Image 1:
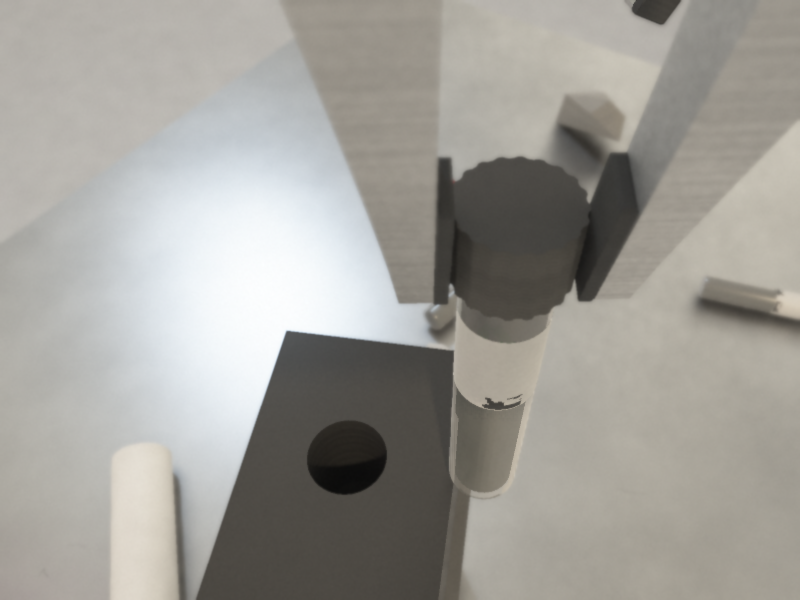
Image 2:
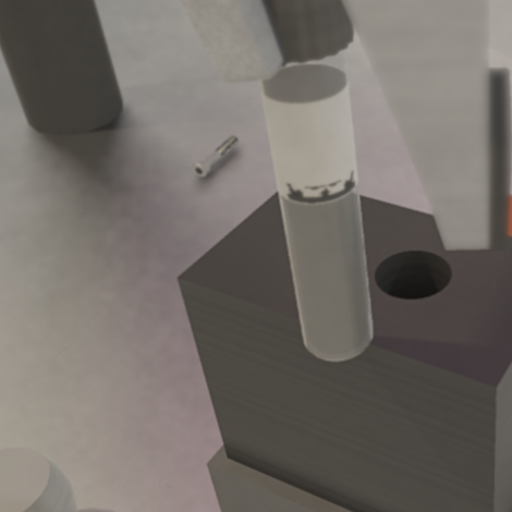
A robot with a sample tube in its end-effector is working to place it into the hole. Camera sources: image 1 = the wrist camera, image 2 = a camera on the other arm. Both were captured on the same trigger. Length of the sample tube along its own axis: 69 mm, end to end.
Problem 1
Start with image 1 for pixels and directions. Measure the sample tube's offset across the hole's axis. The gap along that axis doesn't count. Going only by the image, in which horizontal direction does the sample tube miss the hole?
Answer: Rightward
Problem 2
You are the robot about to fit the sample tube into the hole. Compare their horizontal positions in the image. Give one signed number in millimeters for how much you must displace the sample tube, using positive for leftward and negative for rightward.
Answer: +25.8 mm
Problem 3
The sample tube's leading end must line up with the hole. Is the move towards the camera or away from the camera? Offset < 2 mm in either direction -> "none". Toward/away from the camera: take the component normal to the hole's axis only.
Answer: away
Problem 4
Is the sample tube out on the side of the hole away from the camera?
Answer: No
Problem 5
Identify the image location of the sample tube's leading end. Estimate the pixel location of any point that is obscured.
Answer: (481, 469)
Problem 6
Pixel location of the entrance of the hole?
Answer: (346, 456)
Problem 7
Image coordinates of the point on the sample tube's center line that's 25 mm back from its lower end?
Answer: (490, 403)
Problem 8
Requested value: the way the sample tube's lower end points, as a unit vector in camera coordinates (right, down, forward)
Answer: [0.03, 0.62, 0.79]
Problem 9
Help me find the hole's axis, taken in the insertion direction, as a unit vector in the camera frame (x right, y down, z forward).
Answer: [0.03, 0.62, 0.79]
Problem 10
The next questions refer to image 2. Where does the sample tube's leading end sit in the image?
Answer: (339, 339)
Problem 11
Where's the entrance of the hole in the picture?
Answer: (413, 274)
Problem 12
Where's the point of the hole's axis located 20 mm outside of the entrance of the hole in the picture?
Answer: (408, 193)
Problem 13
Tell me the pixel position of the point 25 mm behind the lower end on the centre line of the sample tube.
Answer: (323, 227)
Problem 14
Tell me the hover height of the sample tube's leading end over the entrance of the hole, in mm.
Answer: 4.4
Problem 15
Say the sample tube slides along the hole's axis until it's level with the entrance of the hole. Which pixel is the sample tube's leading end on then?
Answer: (341, 356)
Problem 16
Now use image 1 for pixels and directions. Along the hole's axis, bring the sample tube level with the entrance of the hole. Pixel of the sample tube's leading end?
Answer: (480, 479)
